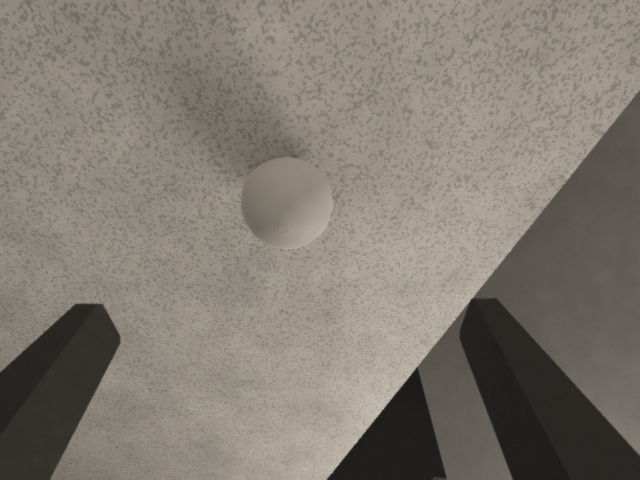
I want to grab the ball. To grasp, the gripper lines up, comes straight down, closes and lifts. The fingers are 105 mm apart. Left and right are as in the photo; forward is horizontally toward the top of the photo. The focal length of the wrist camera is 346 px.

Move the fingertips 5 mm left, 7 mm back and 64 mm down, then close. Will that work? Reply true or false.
false

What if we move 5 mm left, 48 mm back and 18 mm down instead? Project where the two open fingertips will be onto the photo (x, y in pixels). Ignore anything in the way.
(162, 363) and (410, 360)

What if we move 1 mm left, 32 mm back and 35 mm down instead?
(175, 307) and (417, 304)
